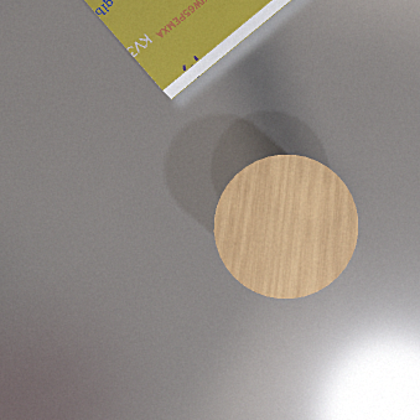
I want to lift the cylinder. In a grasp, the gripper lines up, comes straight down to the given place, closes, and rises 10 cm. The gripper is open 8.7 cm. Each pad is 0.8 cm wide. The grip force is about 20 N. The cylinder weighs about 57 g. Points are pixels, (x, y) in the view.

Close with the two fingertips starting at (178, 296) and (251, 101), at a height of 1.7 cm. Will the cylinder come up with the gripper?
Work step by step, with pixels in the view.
Way in: clear.
Between the pads: nothing. They close 0.7 cm to the side of it.
Answer: No
